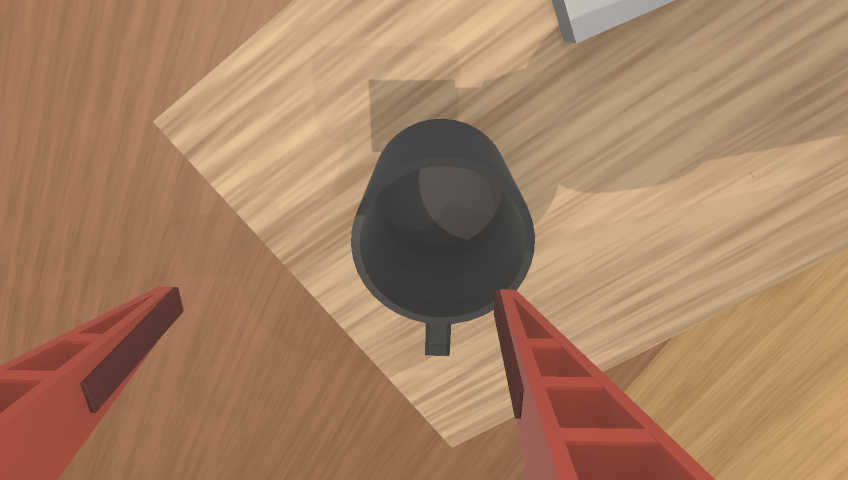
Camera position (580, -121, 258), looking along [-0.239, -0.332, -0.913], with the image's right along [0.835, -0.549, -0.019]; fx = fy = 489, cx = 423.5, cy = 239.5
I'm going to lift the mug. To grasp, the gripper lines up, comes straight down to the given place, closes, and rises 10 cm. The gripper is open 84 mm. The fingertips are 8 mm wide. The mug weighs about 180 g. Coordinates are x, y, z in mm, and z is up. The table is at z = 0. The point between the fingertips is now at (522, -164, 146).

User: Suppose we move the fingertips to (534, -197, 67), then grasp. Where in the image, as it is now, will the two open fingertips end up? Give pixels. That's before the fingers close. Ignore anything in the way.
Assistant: (343, 246) and (538, 248)

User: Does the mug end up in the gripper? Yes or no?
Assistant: Yes

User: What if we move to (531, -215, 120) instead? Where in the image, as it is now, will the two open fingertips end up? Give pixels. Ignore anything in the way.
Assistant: (341, 353) and (584, 356)
